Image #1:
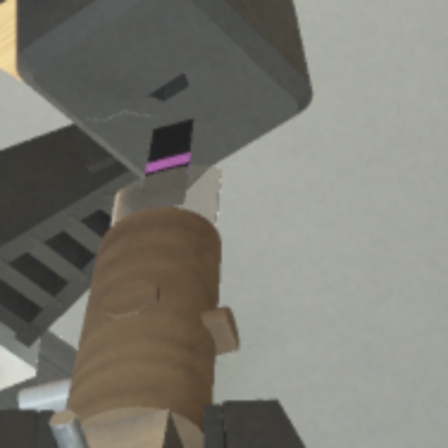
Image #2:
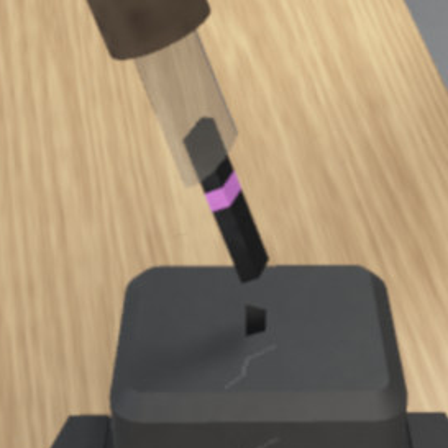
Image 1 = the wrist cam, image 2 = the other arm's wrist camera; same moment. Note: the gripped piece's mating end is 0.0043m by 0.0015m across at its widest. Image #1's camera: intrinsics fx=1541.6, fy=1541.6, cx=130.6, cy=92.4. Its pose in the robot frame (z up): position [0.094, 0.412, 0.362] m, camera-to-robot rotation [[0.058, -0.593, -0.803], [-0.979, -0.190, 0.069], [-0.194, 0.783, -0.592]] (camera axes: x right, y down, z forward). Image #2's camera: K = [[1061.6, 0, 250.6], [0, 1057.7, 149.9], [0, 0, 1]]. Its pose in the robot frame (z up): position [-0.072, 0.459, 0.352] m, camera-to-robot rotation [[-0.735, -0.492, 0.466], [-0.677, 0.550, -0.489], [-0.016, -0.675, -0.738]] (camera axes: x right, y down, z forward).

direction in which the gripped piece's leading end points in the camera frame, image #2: [0.33, 0.86, 0.39]
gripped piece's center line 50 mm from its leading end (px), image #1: (135, 432)
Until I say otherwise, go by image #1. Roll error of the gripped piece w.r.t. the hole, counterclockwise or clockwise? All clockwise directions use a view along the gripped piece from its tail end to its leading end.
clockwise
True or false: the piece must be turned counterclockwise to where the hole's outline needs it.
True
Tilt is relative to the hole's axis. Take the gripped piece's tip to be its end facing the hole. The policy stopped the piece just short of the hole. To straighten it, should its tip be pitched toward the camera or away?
Its tip should be pitched toward the camera.
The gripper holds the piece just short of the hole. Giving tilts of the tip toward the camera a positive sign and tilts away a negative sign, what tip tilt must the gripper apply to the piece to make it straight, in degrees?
+19°
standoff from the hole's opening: 5.9 mm
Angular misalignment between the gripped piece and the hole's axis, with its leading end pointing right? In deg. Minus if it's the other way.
6
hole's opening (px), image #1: (171, 89)
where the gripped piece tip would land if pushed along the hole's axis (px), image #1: (171, 90)
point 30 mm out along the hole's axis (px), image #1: (196, 316)
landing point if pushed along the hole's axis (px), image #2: (256, 320)
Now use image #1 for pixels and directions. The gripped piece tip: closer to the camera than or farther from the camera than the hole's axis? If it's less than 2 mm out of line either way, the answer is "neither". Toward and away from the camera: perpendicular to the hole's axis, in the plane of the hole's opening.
neither
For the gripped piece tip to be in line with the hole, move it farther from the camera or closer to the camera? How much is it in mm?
closer, 0.1 mm
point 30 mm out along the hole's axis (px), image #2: (256, 27)
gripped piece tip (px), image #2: (257, 269)
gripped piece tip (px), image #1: (175, 129)
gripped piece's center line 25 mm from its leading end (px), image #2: (157, 23)
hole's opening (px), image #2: (256, 319)
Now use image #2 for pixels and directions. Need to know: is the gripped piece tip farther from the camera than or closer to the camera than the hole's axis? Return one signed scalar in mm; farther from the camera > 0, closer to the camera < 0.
-0.1
